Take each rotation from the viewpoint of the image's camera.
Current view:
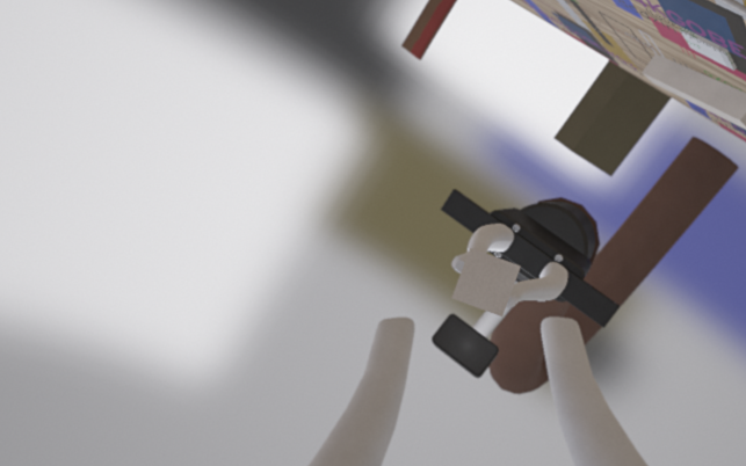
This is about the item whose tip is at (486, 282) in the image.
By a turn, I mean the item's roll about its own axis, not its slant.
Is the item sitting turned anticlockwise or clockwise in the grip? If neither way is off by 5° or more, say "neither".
Anticlockwise
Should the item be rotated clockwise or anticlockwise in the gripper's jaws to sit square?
Clockwise
